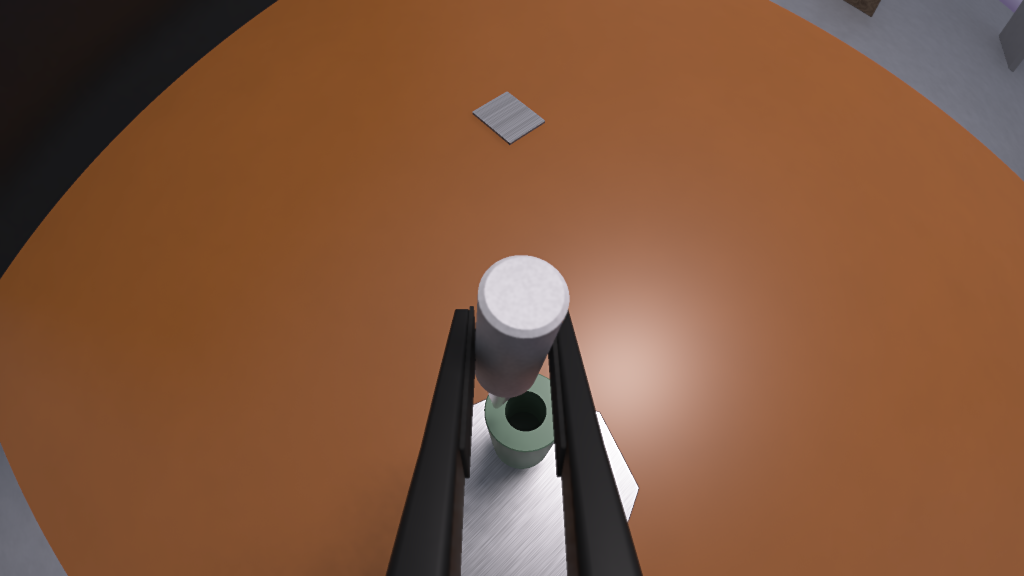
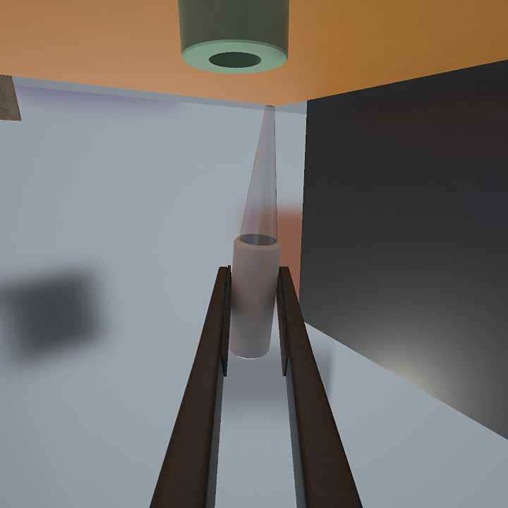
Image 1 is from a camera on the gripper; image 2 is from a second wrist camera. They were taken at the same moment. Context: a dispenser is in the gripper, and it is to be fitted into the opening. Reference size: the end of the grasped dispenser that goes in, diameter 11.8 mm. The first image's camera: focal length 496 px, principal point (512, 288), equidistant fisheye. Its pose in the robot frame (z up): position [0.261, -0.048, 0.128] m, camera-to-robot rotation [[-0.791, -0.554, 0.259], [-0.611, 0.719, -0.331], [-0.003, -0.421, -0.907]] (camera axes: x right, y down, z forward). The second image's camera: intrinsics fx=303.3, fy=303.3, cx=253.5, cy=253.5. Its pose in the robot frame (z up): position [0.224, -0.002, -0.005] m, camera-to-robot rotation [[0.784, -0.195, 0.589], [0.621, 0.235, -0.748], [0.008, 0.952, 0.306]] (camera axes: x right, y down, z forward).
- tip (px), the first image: (496, 404)
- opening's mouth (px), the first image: (525, 411)
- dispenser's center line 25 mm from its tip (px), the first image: (502, 381)
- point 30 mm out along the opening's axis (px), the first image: (528, 389)
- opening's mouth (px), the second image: (235, 60)
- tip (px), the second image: (270, 106)
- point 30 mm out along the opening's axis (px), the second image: (238, 182)
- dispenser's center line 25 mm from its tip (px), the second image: (261, 200)
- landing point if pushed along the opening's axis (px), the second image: (270, 60)
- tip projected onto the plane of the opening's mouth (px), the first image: (497, 411)
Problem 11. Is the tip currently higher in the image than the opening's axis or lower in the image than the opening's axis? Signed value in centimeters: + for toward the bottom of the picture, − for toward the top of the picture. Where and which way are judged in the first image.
0.00
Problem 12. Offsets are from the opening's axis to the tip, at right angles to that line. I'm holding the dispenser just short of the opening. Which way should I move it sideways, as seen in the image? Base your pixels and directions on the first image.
Right.
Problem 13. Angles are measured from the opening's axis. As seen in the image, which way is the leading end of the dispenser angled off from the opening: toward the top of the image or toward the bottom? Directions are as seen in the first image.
bottom
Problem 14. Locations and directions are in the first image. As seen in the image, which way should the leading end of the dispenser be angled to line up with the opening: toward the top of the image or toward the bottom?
top
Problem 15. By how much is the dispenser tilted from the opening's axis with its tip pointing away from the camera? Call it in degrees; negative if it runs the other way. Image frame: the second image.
-1.9
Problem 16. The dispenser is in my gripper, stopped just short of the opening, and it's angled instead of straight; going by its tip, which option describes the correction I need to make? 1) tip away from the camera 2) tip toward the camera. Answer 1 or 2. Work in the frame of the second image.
1
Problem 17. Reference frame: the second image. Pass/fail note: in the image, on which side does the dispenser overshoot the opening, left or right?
Right
